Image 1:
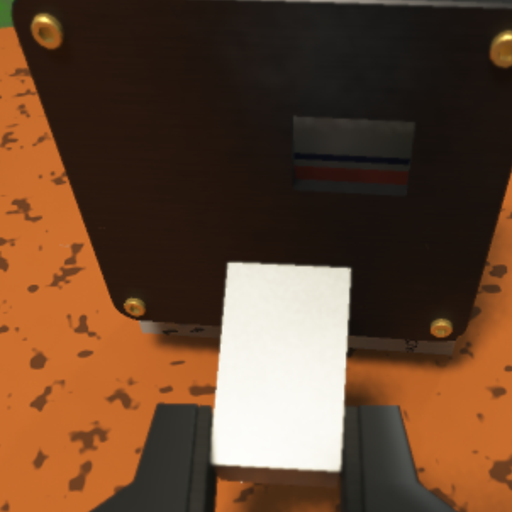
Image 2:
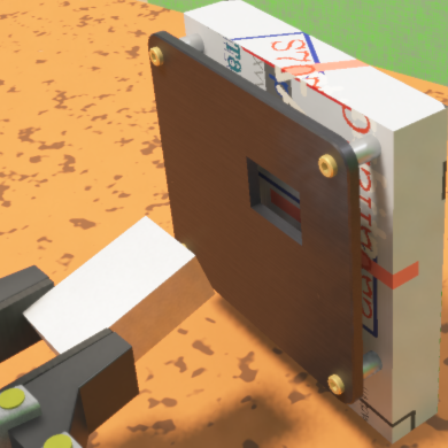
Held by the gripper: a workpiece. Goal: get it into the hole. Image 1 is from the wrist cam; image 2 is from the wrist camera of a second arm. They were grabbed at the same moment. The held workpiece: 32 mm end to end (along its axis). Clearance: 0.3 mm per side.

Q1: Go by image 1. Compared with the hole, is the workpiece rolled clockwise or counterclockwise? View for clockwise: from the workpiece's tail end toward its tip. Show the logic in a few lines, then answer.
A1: Across its tip, its midline runs from (232, 282) to (348, 288)
Matched to the hole, that would run from (233, 283) to (348, 287)
So it's rolled about 2° clockwise
=> clockwise
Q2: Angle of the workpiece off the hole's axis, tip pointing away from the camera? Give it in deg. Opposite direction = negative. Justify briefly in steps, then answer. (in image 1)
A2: If it were straight, the workpiece would be seen about 47° from end-on
It's seen about 64° from end-on
Its tail end leans 64 - 47 = 17° away from the camera, so its tip points towards the camera
=> -17
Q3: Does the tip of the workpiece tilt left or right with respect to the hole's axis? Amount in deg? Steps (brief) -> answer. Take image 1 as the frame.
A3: Tip at (290, 285)
30 mm back along its center line: (277, 464)
If it were straight, that would be at (266, 441)
The difference has a component of 12.9 px right
At about 6.74 px/mm, that's 12.9 / 6.74 = 1.9 mm
Its tail end leans asin(1.9 / 30) = 4° that way, so its tip points left
=> left, 4 degrees
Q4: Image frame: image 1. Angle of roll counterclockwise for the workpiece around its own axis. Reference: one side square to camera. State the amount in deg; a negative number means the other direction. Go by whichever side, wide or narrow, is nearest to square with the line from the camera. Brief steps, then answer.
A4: Across its tip, its midline runs from (232, 282) to (348, 288)
Square to the camera, that would run from (232, 280) to (348, 289)
So it's rolled about 3° counterclockwise
=> 3
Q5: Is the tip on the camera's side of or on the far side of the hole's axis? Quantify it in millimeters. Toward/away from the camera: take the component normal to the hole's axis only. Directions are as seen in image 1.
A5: far side, 10.1 mm
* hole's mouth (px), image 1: (351, 158)
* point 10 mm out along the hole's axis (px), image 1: (346, 199)
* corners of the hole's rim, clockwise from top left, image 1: (290, 116), (416, 122), (406, 196), (292, 189)
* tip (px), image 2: (180, 254)
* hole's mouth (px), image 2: (273, 200)
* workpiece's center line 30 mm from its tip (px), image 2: (65, 348)
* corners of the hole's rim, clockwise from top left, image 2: (246, 155), (299, 192), (302, 246), (250, 207)
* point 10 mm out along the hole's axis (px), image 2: (235, 217)
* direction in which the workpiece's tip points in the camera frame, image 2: [0.69, -0.59, 0.42]
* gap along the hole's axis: 19.8 mm
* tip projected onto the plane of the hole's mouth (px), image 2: (255, 219)
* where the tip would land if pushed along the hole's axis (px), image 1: (303, 202)
